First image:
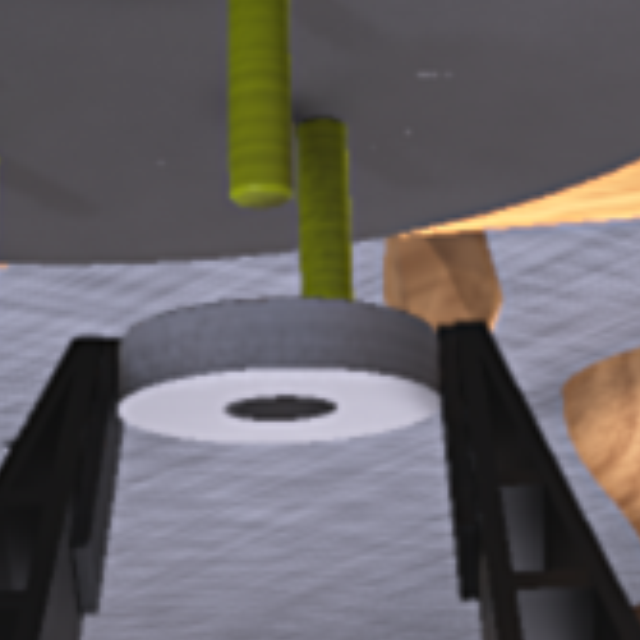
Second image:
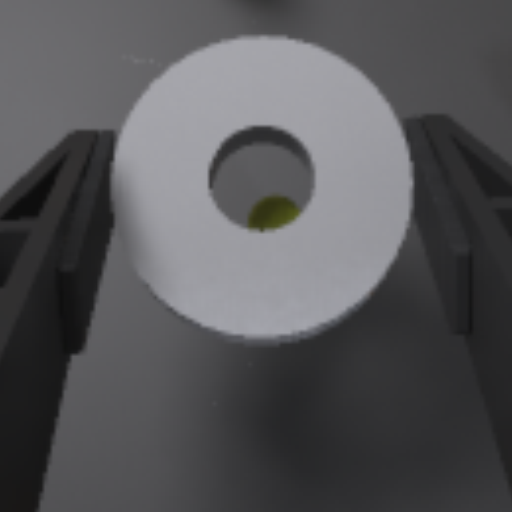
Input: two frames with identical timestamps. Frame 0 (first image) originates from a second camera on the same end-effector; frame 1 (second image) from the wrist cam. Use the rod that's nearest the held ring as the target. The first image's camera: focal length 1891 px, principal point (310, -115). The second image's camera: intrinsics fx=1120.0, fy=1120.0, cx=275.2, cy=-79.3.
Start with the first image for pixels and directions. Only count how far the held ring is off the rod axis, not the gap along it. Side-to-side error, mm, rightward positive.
1 mm

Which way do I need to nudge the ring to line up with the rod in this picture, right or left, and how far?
Left, 1 mm

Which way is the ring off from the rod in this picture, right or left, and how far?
Right, 1 mm
